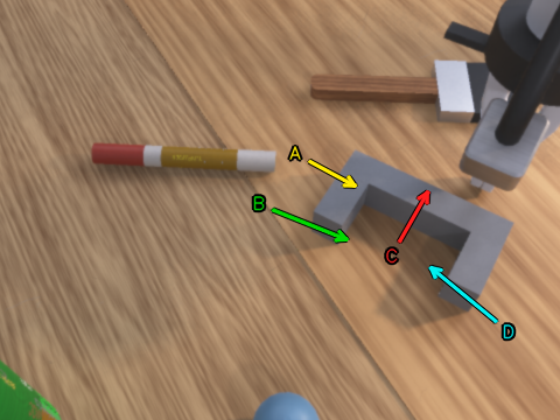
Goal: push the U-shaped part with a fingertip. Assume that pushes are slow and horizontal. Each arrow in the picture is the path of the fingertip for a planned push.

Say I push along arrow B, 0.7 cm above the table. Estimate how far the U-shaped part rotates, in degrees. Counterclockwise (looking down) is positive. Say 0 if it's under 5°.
12
